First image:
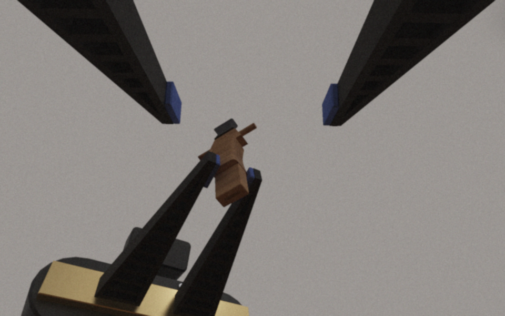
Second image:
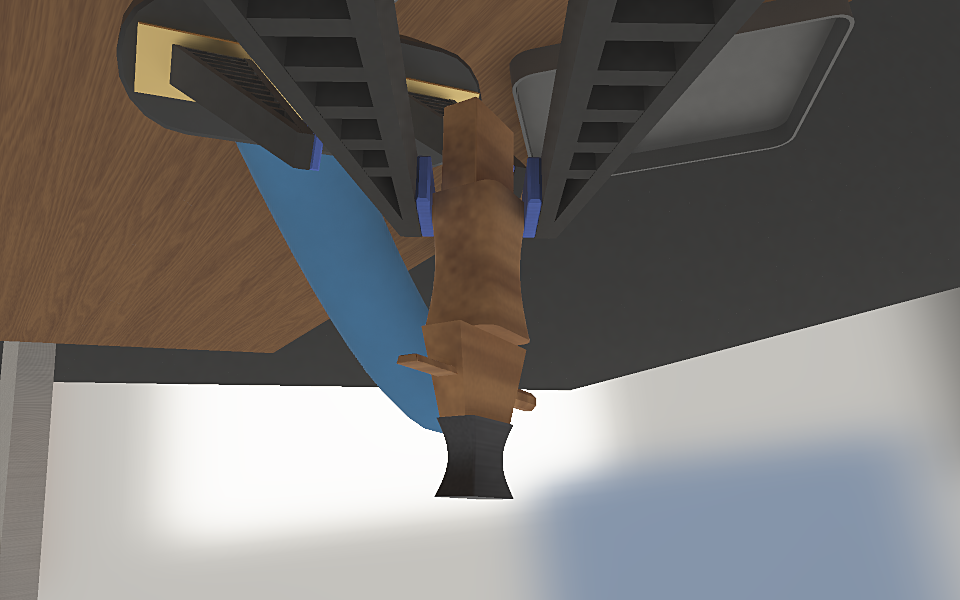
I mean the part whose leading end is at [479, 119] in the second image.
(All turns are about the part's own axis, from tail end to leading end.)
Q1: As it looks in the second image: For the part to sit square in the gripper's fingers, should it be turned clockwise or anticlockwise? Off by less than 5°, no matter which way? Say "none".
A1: clockwise
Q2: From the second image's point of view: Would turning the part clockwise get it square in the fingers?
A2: yes
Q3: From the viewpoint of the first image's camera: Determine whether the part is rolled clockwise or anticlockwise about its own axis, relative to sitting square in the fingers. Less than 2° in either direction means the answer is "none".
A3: clockwise
